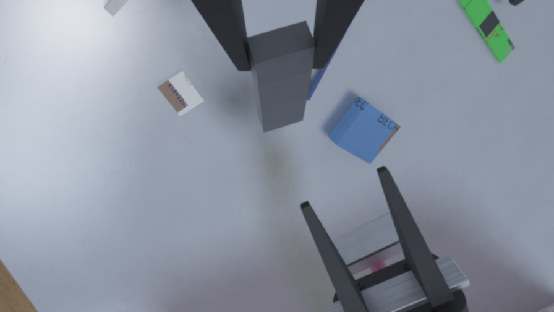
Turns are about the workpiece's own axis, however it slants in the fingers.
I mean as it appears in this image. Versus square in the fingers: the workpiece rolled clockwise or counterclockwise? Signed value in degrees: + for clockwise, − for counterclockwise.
-17
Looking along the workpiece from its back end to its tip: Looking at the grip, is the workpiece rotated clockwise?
no
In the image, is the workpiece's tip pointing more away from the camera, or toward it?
away
